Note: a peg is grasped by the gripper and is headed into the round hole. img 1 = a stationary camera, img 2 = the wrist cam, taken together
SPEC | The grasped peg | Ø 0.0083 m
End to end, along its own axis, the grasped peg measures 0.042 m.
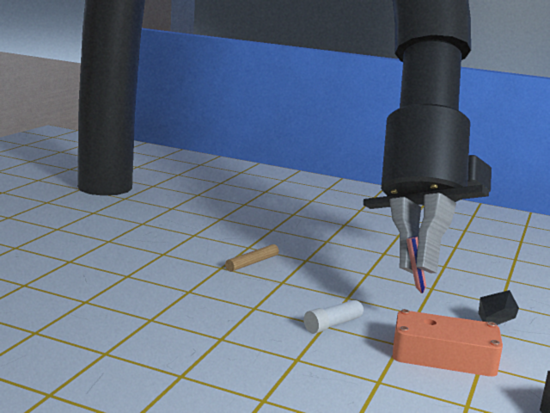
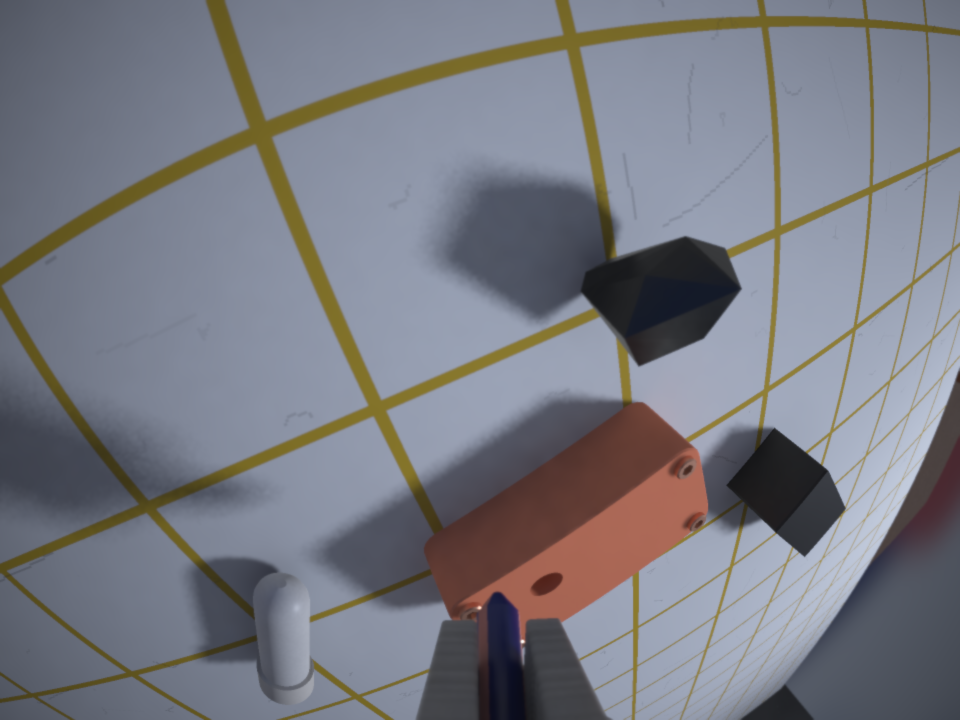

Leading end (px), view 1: [422, 292]
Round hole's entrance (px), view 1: [430, 322]
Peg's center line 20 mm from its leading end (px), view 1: [417, 267]
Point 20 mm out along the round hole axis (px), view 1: [434, 296]
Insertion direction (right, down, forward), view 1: [-0.07, 0.95, 0.31]
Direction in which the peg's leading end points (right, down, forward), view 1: [0.20, 0.97, 0.10]
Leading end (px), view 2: [497, 594]
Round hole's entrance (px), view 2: [546, 584]
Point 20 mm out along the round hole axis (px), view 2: [584, 646]
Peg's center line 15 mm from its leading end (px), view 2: [499, 659]
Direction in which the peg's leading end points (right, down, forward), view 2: [0.00, -0.48, 0.88]
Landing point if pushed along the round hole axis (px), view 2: [478, 557]
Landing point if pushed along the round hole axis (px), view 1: [420, 305]
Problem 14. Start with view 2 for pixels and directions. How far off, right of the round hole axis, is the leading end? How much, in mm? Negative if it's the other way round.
-10.7
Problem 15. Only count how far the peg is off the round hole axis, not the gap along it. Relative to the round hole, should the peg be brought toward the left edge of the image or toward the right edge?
It should be brought toward the right edge.
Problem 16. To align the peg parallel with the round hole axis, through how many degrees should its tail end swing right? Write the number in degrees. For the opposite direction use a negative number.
19.0
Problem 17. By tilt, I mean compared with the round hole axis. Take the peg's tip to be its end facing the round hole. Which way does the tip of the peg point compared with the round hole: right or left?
Right
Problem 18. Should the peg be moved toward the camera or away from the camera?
away from the camera
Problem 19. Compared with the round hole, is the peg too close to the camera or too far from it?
Too close
